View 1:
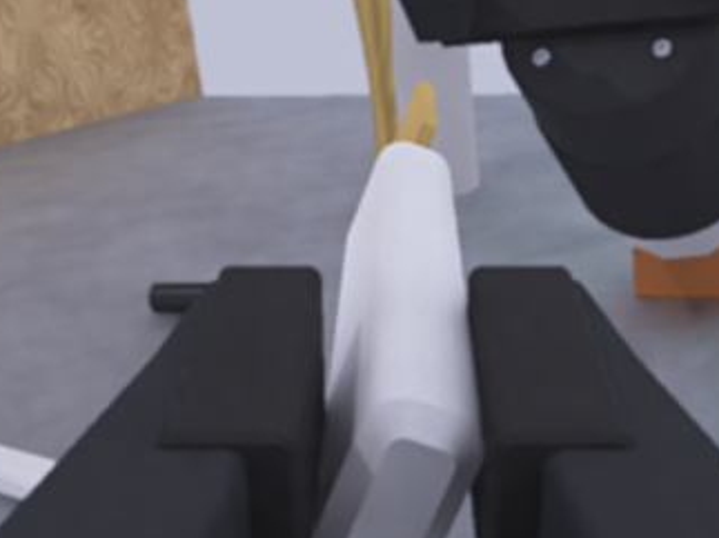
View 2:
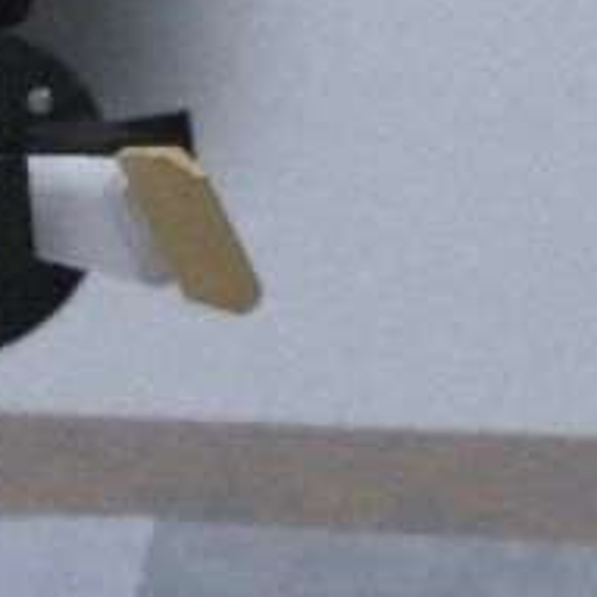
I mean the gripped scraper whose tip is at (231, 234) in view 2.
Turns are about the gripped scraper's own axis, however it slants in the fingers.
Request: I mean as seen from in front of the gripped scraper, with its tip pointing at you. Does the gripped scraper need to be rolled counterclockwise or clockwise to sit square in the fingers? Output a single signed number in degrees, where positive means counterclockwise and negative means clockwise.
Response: -21
